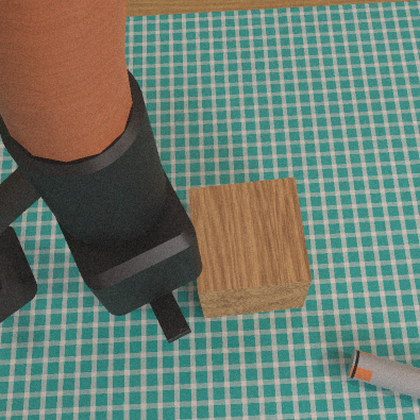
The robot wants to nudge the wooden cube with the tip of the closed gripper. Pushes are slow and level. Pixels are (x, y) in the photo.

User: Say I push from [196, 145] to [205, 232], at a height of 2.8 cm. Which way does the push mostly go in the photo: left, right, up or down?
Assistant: down

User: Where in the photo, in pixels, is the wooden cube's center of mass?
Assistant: [248, 250]

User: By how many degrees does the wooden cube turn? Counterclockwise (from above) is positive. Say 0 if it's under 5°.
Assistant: 26
